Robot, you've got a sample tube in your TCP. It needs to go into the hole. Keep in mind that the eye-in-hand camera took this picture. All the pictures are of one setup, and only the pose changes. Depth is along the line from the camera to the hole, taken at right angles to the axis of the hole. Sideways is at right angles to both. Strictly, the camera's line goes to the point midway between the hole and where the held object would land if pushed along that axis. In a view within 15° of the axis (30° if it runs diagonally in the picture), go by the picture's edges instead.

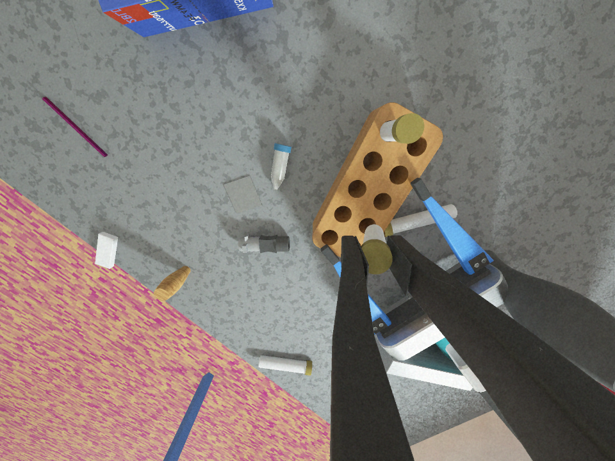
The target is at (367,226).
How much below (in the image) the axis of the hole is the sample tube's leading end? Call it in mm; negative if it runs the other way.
-2
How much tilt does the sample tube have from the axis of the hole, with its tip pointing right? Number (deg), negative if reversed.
14
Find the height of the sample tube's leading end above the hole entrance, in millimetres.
23 mm

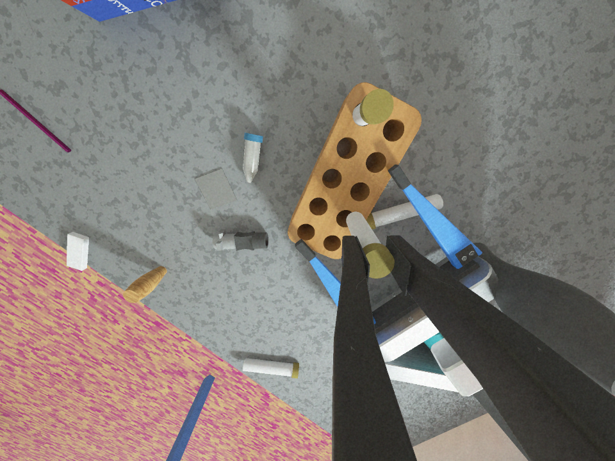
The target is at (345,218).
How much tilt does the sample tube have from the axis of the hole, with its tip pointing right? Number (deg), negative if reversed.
0
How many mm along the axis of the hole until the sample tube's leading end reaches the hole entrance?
Hard to tell from this far: roughly 0 to 17 mm. A closer look would settle it.

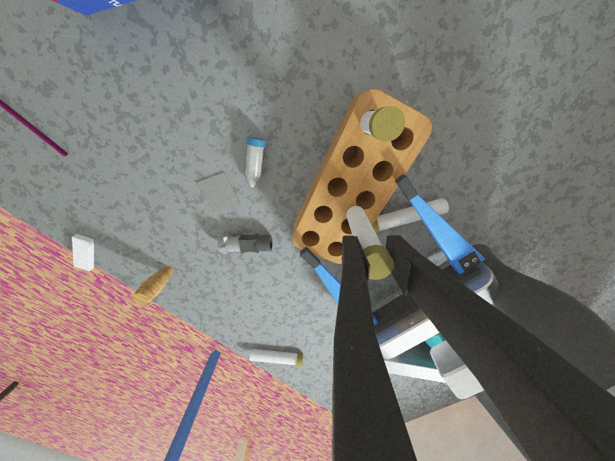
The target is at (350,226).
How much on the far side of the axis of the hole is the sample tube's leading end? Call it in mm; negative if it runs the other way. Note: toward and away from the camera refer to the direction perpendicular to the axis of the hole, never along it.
-12
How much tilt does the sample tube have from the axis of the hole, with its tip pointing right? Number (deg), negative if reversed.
0
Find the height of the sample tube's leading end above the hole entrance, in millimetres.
3 mm

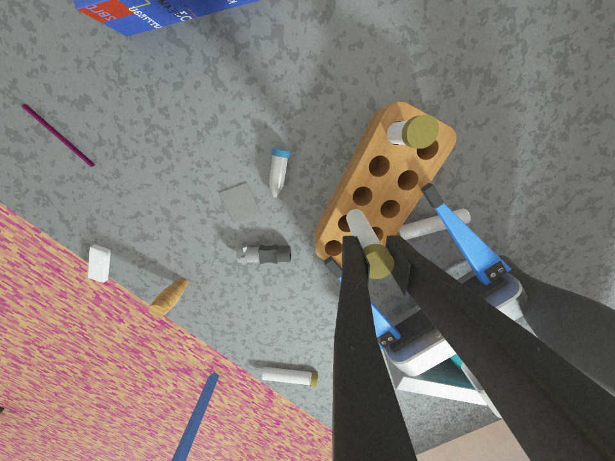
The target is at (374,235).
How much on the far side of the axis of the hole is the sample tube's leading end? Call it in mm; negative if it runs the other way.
-26
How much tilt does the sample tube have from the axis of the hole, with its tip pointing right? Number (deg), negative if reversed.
1
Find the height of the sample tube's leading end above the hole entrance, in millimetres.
1 mm

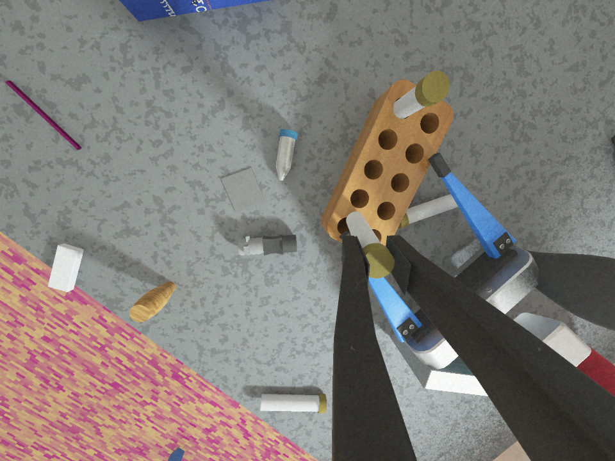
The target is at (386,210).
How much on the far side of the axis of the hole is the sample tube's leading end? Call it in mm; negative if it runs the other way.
-26
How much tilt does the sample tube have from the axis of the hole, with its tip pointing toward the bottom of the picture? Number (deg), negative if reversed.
-11
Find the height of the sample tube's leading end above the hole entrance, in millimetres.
3 mm

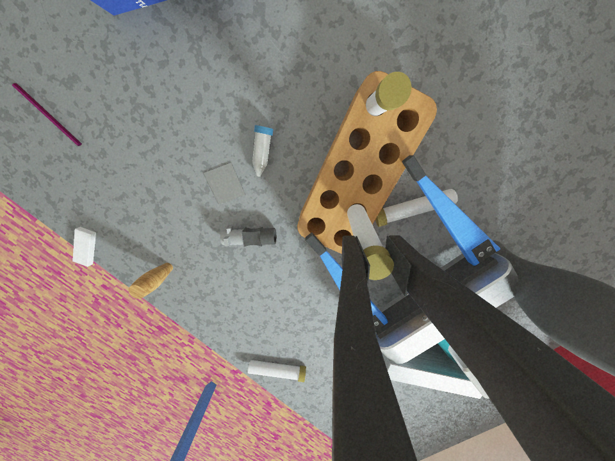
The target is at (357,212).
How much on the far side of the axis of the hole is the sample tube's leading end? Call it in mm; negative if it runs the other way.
-2
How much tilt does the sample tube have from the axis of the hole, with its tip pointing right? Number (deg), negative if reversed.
4
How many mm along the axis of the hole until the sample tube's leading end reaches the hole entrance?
Hard to tell from this far: roughly 0 to 14 mm. A closer look would settle it.
